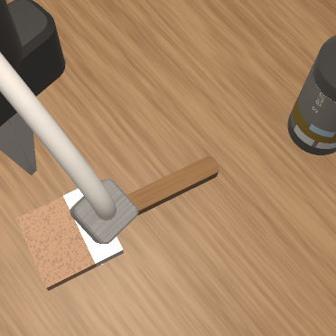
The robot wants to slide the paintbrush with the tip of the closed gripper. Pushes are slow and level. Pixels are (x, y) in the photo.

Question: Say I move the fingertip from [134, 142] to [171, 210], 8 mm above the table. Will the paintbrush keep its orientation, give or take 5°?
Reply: No.
